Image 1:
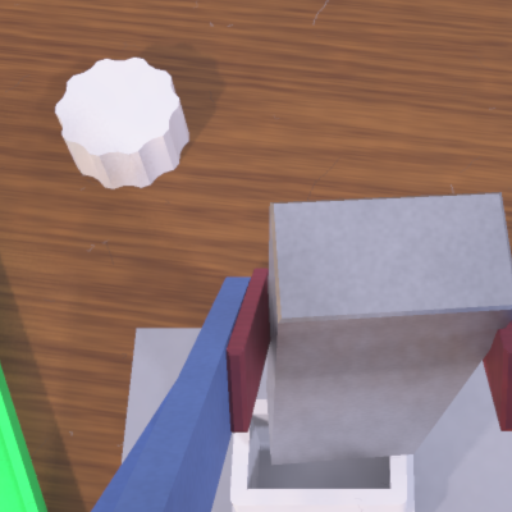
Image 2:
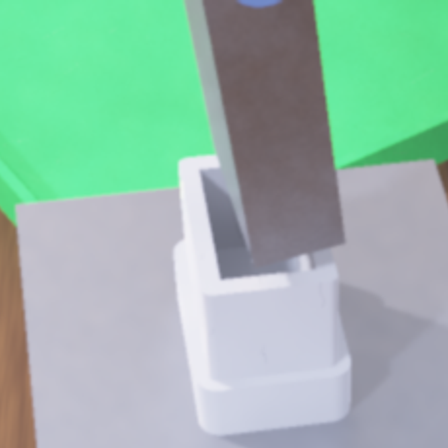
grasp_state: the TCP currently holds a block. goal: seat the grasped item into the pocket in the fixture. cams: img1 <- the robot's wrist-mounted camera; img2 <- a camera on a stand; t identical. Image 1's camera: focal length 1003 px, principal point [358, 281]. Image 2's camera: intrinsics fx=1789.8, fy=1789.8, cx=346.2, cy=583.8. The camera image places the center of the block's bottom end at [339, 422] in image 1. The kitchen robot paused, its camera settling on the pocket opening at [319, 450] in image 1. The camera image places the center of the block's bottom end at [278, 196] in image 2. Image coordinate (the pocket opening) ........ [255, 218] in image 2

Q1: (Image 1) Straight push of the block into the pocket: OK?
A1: No. Swing the block's rear end 5 degrees left and 7 degrees away from the camera, pivoting on its tip. Twist it 6 degrees clockwise, as seen from its rear end. Shift the block 4 mm left and 3 mm toward the camera. Then slide it straight in.
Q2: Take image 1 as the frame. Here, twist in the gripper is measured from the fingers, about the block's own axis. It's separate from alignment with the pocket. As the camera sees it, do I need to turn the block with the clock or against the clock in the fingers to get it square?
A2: with
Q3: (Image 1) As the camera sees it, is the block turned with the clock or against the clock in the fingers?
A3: against
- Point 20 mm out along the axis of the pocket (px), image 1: [313, 414]
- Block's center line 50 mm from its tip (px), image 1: [366, 339]
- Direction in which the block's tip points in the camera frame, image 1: [-0.09, 0.35, 0.93]
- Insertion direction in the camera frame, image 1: [0.02, 0.46, 0.89]
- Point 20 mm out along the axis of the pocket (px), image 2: [250, 109]
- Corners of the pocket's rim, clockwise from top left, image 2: [198, 169], [289, 159], [316, 269], [219, 280]
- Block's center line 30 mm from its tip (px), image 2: [251, 39]
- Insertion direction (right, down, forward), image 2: [0.00, 0.62, 0.78]
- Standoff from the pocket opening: 7 mm
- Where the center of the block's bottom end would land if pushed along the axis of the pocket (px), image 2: [279, 232]
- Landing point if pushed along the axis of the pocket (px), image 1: [340, 434]
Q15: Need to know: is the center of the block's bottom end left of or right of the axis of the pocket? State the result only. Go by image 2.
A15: Right
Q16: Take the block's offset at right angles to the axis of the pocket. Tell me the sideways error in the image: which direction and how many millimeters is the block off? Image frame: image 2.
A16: Right, 4 mm
